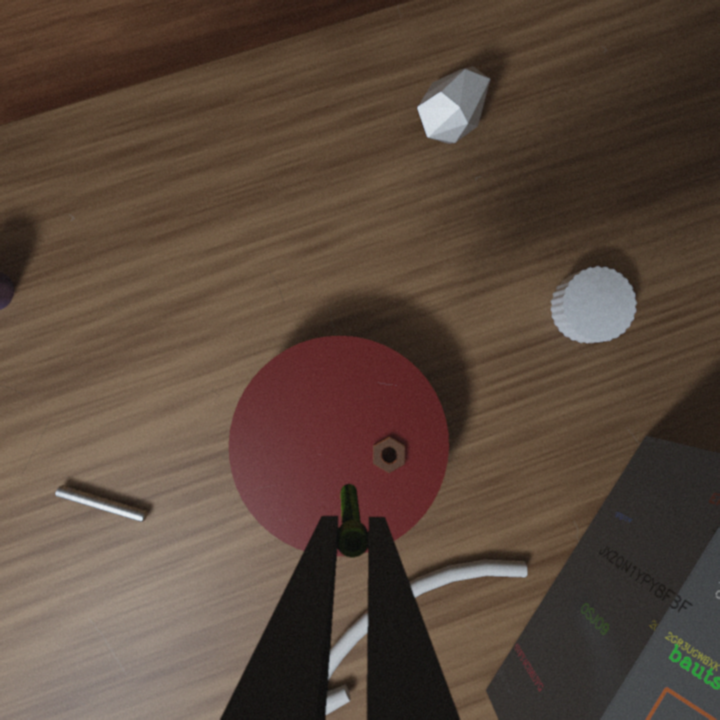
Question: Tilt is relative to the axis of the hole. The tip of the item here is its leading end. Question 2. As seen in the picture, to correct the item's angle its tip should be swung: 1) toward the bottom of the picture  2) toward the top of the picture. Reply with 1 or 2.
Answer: 1
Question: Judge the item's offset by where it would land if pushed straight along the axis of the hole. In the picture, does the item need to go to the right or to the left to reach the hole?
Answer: It needs to go to the right.
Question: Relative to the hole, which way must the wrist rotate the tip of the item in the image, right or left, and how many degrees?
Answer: Right, 1.6 degrees
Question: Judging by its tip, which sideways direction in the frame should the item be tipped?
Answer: Right
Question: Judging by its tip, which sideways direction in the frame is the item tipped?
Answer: Left
